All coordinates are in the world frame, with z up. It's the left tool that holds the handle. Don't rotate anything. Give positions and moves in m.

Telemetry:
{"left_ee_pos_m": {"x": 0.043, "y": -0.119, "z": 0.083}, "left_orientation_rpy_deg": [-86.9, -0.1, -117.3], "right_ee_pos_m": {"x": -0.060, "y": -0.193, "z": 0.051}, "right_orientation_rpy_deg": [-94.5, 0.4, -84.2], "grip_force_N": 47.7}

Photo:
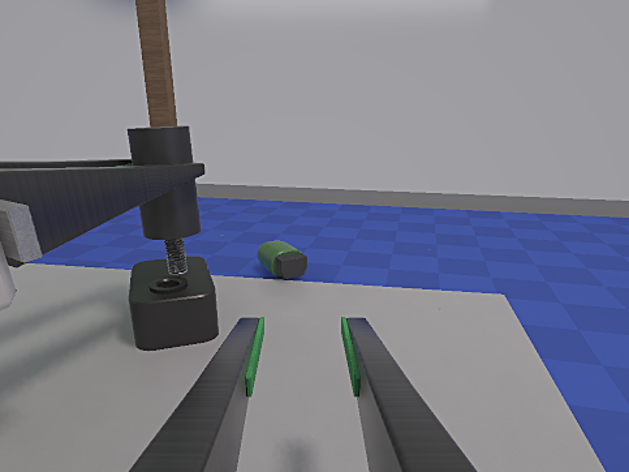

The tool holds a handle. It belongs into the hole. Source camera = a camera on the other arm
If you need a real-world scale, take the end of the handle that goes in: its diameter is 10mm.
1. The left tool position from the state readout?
{"x": 0.043, "y": -0.119, "z": 0.083}
